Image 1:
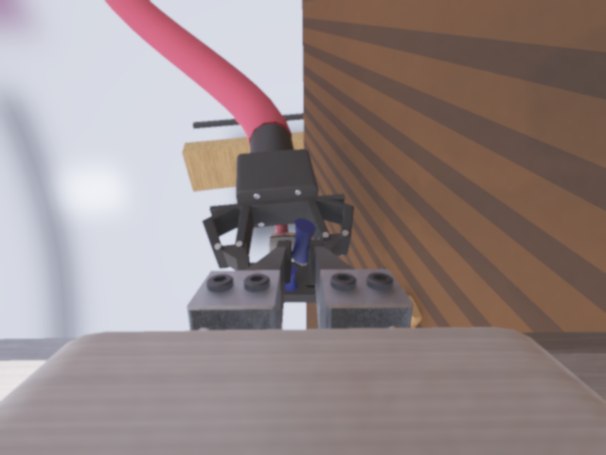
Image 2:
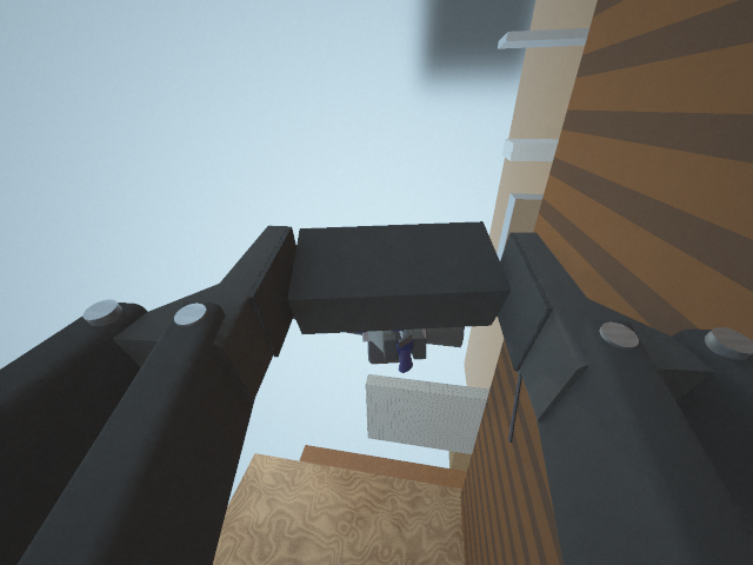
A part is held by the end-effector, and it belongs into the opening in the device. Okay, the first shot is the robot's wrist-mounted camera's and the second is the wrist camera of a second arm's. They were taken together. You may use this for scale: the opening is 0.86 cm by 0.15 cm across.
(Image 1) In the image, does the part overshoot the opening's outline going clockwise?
Yes.
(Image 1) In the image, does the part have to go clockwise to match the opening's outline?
No.
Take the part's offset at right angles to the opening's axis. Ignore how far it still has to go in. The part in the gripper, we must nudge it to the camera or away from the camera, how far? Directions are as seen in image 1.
Away from the camera, 7.3 mm.
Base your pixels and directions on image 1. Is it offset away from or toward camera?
Toward
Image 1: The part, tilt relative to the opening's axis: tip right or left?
left
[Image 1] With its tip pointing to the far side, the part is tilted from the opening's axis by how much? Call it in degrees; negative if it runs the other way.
0
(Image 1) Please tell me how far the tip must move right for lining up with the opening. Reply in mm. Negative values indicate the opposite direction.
7.7
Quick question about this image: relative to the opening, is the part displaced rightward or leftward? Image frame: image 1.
It's displaced leftward.
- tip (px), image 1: x=298, y=262
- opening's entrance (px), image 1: x=311, y=286
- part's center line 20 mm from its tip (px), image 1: x=302, y=242
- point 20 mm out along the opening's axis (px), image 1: x=312, y=274
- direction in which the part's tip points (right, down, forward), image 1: [-0.09, 0.53, 0.85]
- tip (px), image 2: x=404, y=337
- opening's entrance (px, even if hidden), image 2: x=445, y=276
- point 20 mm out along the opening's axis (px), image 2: x=435, y=311
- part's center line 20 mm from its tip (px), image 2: x=405, y=356
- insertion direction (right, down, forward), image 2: [-0.01, -0.62, -0.78]
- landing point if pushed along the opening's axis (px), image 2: x=416, y=260
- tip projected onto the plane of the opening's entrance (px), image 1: x=299, y=296
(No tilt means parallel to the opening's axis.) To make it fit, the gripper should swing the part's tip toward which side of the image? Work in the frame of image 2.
Right
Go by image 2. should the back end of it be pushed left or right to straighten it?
left
